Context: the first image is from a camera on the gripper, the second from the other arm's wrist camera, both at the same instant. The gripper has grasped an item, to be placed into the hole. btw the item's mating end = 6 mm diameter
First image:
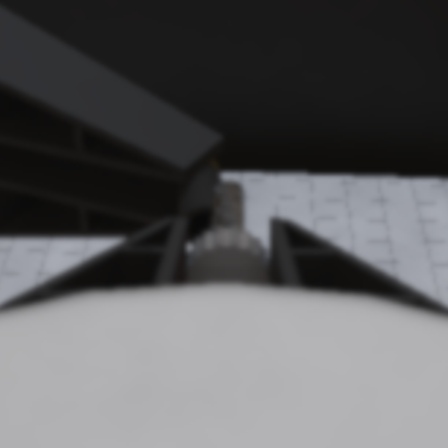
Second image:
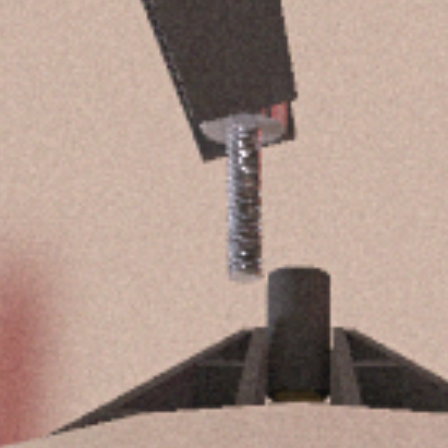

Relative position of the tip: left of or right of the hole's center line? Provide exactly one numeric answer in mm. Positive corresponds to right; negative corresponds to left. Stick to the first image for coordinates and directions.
+5.8
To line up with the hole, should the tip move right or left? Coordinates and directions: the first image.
left
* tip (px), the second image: (245, 278)
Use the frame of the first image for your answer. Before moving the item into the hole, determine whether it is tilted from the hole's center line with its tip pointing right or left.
right
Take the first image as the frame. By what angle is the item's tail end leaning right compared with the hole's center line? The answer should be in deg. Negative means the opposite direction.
-5
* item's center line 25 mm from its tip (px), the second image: (244, 135)
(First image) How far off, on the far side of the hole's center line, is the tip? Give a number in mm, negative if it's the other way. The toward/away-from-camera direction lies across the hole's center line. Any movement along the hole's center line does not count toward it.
-7.9
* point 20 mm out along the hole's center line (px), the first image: (212, 284)
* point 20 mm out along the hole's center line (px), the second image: (299, 162)
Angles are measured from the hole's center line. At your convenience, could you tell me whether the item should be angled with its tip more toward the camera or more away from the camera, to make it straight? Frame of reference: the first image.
Toward
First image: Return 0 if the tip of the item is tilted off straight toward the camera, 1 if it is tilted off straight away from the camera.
1
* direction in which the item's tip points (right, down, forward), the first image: [0.00, -0.47, 0.88]
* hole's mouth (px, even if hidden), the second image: (298, 277)
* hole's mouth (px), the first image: (205, 227)
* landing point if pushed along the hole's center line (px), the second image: (245, 286)
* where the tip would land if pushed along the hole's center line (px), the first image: (228, 189)
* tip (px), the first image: (229, 192)
